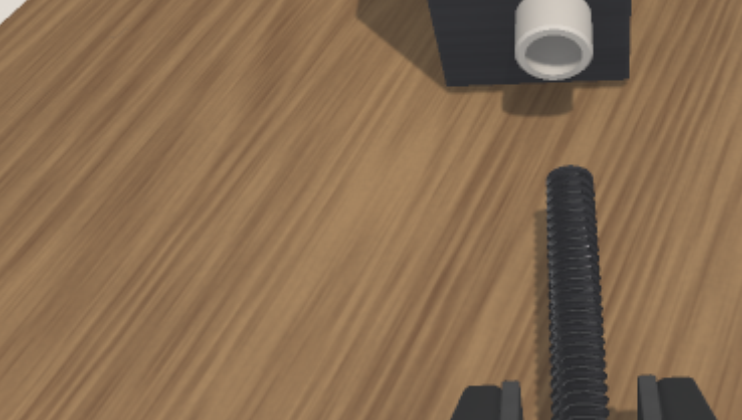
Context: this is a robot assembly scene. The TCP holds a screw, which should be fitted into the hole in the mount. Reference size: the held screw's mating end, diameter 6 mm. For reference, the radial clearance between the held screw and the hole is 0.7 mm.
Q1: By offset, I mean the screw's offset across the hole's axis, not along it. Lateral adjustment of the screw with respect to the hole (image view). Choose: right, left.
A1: Left

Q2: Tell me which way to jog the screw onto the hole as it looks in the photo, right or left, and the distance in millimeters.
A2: Left, 1.8 millimeters

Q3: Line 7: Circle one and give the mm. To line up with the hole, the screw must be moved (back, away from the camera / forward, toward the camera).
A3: Forward, toward the camera, 4.2 mm
